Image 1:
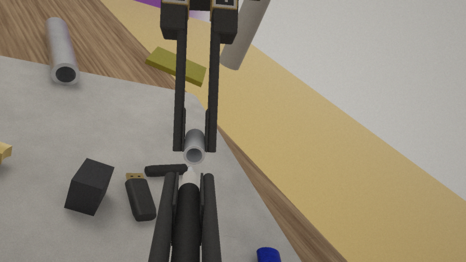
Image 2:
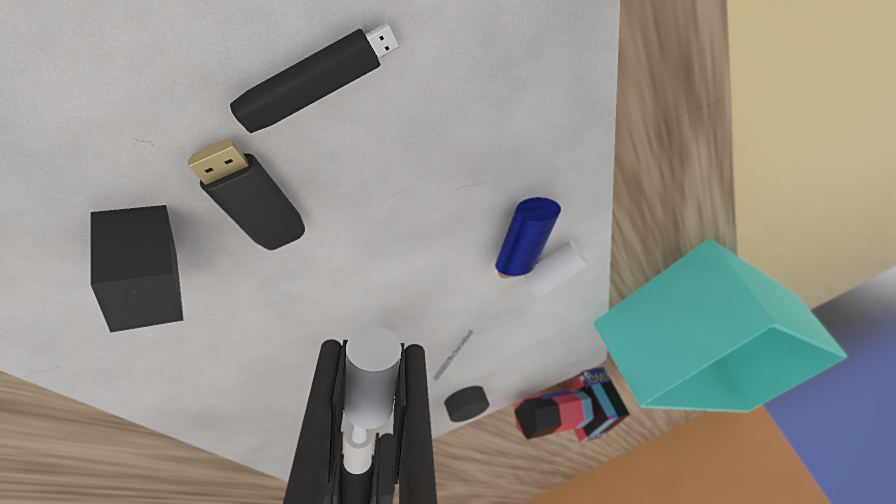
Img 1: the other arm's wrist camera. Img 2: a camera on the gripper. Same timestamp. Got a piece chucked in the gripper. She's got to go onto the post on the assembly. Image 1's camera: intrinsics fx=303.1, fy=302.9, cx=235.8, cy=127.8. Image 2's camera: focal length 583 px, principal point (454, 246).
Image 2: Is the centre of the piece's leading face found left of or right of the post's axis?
Right
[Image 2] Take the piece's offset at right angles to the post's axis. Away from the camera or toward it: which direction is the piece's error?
Toward the camera.
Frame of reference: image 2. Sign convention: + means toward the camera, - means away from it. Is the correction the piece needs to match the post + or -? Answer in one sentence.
The correction is -.
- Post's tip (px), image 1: (190, 168)
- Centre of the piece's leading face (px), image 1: (194, 155)
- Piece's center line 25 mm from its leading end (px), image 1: (194, 139)
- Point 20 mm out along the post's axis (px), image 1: (190, 154)
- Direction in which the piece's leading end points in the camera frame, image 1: [0.11, 0.39, -0.92]
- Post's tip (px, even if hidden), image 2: (360, 419)
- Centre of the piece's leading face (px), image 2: (368, 407)
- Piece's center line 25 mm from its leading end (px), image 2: (373, 356)
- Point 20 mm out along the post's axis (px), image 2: (362, 381)
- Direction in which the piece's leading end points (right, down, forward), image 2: [-0.15, 0.73, 0.67]
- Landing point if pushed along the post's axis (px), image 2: (366, 428)
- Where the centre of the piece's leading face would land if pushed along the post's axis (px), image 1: (193, 163)
